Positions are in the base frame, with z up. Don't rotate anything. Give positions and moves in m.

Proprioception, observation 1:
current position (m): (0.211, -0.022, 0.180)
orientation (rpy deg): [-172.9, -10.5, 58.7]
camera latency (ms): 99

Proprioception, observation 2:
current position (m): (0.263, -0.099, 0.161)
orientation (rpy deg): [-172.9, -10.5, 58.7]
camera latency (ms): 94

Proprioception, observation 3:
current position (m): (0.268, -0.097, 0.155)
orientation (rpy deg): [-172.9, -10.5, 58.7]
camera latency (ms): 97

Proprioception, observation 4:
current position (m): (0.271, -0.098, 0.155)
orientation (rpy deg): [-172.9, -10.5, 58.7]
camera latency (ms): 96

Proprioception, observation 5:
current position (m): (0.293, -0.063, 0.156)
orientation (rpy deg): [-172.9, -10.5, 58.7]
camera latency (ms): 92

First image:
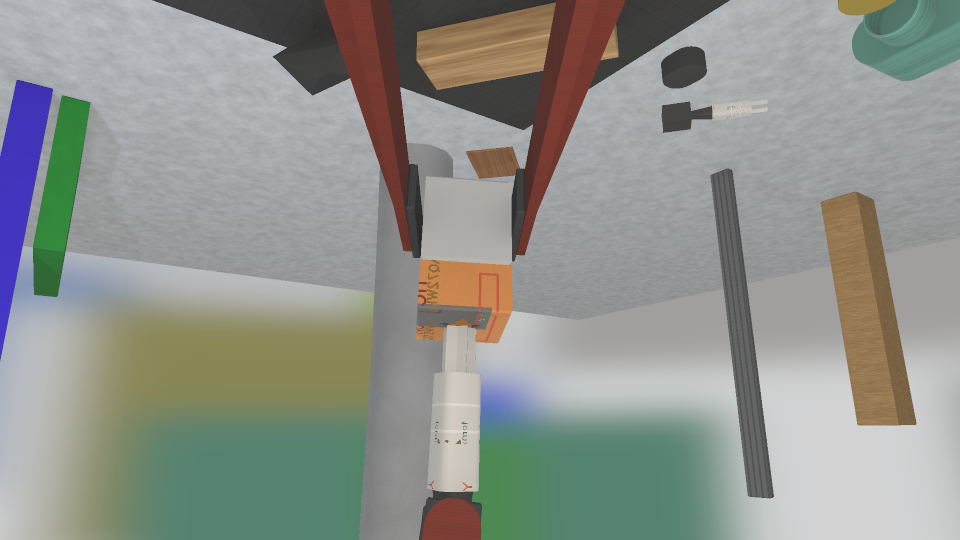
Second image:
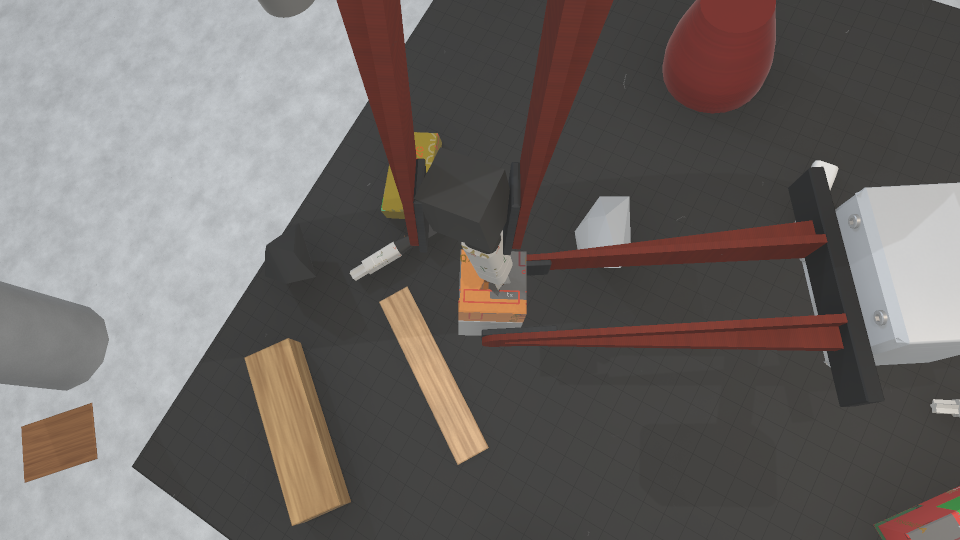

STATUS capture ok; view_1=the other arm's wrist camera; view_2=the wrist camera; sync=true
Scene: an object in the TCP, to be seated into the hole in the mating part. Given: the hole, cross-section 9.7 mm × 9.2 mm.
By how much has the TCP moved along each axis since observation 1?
(0.082, -0.041, -0.024)
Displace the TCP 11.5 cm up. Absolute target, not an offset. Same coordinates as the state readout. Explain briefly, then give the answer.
Now at (0.293, -0.063, 0.156)
Move by (0.000, 0.000, 0.115)
x: 0.293 + 0.000 = 0.293
y: -0.063 + 0.000 = -0.063
z: 0.156 + 0.115 = 0.271
Answer: (0.293, -0.063, 0.271)
